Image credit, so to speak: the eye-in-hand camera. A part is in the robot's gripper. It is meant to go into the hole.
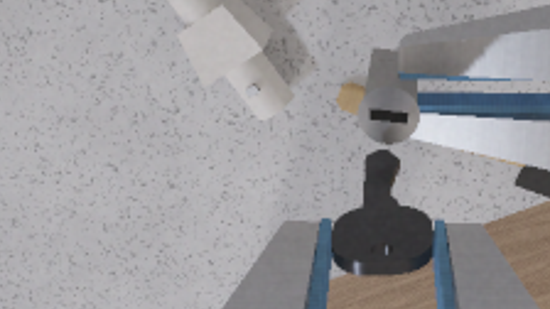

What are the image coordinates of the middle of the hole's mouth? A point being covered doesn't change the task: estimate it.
(388,116)
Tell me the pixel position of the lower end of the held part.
(383,153)
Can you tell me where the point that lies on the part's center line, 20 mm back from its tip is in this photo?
(383,198)
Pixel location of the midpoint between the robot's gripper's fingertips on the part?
(382,237)
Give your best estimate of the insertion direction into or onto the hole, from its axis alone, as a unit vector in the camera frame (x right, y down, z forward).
[0.03, -0.53, 0.85]
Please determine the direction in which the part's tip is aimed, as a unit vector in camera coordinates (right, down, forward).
[-0.01, -0.53, 0.85]
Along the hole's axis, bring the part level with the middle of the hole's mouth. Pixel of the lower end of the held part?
(383,150)
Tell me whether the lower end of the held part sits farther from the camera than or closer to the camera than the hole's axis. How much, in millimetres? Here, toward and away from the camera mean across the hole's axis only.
9 mm farther
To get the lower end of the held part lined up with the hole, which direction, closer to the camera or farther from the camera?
Closer
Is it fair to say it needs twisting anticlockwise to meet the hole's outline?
No
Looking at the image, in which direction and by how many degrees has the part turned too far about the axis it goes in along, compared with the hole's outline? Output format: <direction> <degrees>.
counterclockwise 9.0
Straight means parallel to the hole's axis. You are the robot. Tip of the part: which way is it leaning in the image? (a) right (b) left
b
